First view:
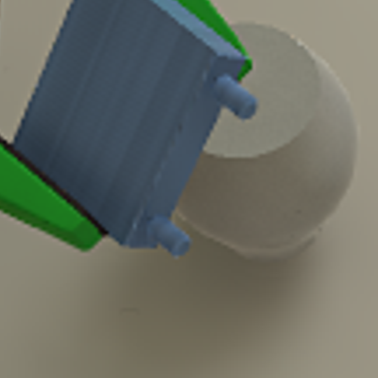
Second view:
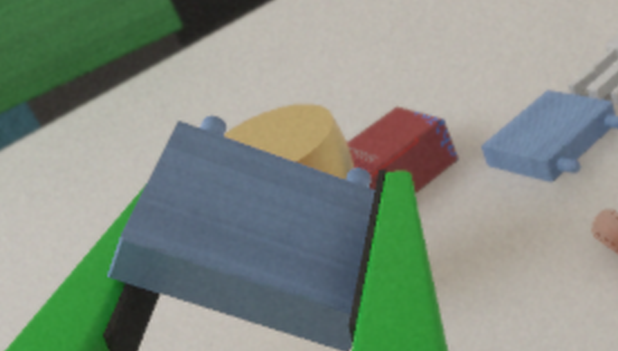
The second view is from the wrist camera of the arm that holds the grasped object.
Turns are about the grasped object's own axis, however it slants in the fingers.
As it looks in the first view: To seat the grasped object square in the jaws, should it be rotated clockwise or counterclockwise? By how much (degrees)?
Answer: Clockwise, 28°

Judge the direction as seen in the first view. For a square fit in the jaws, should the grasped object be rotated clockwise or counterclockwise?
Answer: Clockwise

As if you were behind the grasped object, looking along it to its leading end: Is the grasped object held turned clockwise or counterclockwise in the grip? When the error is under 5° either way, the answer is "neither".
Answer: Clockwise
